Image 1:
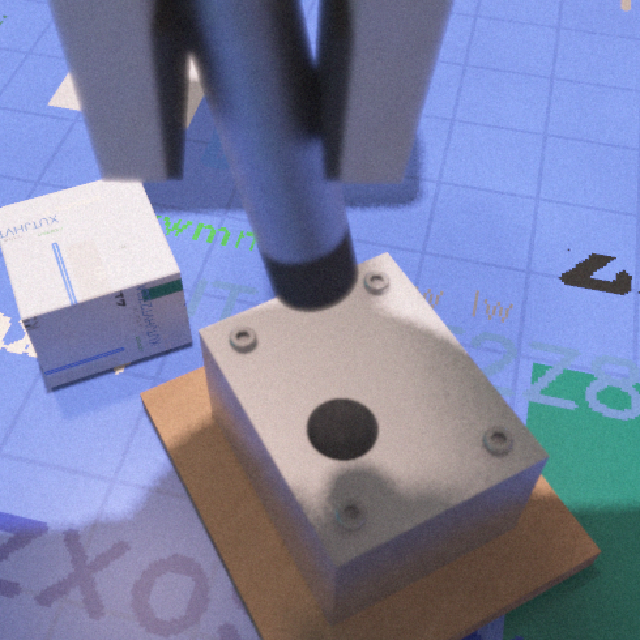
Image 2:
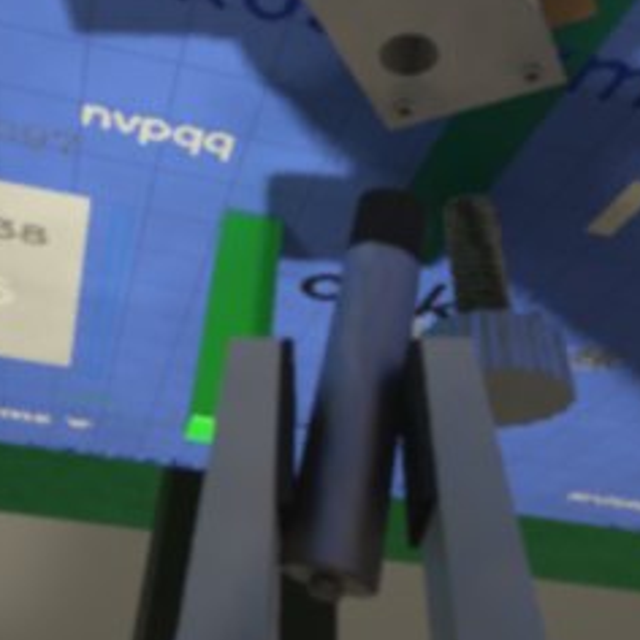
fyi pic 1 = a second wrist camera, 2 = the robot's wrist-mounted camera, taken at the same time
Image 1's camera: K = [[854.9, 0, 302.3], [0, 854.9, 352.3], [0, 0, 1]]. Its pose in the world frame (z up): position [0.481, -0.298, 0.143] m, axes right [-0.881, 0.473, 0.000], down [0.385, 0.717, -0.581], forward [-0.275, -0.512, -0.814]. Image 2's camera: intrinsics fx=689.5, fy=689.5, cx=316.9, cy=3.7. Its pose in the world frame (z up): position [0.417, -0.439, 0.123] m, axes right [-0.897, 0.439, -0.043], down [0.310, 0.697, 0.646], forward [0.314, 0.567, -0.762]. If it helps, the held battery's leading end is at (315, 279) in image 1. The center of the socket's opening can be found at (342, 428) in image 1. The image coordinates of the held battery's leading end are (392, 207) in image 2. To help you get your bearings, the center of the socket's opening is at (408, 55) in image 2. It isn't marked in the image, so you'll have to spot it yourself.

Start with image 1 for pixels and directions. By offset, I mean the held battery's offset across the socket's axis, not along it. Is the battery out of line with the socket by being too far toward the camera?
No
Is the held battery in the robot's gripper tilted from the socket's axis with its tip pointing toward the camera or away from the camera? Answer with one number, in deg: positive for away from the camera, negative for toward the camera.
1
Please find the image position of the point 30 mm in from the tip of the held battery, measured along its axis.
(257, 72)
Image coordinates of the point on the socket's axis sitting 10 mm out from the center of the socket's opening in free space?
(345, 392)
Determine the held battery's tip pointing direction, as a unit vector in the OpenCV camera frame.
[0.19, 0.56, 0.81]
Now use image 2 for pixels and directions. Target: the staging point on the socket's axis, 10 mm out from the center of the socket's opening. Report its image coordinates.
(412, 95)
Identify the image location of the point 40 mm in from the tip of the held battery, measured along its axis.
(335, 533)
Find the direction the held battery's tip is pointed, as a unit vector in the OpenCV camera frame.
[0.23, -0.63, 0.74]
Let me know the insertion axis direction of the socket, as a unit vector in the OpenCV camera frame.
[0.04, -0.65, 0.76]
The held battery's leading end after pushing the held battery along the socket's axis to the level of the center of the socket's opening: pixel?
(385, 49)
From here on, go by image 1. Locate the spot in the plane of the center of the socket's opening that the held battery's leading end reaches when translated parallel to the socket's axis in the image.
(312, 422)
